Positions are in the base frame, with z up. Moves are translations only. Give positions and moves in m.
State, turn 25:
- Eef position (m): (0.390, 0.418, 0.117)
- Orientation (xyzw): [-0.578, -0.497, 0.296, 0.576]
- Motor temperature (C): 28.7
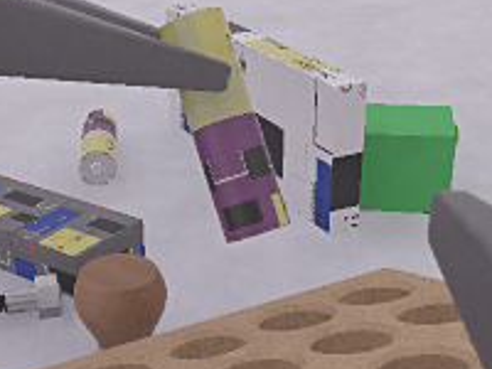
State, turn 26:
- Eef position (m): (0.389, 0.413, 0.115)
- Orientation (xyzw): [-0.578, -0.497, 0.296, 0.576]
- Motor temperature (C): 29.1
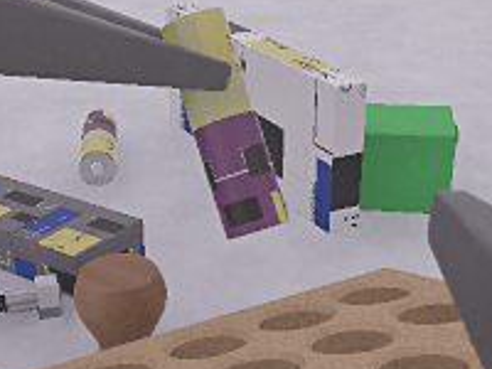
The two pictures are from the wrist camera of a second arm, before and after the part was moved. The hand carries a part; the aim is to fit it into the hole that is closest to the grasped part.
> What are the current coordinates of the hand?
(0.389, 0.413, 0.115)

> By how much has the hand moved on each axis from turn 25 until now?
(-0.001, -0.005, -0.002)
